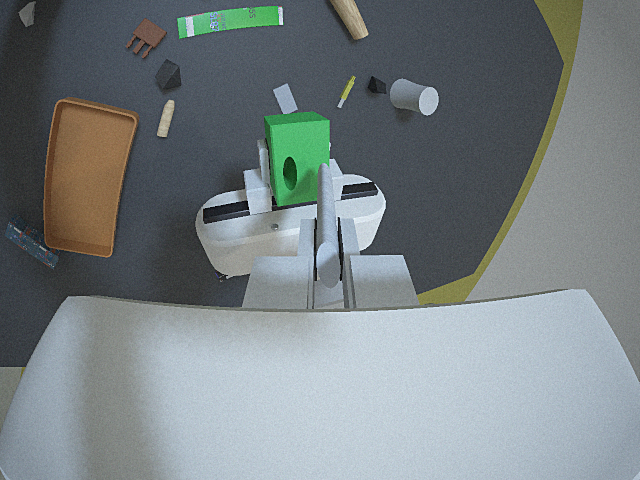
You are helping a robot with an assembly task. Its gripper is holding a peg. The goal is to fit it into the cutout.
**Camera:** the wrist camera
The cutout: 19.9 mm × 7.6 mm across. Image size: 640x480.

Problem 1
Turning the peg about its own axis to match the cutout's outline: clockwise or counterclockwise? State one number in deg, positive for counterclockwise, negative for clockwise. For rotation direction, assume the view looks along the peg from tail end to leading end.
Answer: -5
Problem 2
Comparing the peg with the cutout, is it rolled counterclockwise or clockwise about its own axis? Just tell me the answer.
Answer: counterclockwise
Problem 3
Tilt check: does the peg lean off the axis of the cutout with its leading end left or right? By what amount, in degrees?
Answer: 17° right
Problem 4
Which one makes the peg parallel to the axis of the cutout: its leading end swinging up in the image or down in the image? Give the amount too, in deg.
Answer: 1° down
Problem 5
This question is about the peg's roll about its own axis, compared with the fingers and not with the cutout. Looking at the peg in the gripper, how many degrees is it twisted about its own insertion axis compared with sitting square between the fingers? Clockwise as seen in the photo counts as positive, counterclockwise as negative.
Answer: -5°
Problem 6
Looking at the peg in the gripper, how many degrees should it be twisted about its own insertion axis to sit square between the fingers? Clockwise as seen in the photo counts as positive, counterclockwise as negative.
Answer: 5°
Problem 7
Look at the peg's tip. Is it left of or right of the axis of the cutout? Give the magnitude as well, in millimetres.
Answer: 15.4 mm right
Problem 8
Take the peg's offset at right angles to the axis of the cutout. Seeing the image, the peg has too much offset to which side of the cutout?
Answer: The right
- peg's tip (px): [325, 180]
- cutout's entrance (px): [290, 173]
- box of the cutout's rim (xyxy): [283, 156, 297, 190]
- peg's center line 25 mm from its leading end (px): [326, 204]
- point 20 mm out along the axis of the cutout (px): [298, 189]
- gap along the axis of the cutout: 13.1 mm
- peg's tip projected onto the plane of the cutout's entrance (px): [317, 171]
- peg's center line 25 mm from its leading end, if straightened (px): [342, 203]
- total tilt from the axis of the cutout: 17°
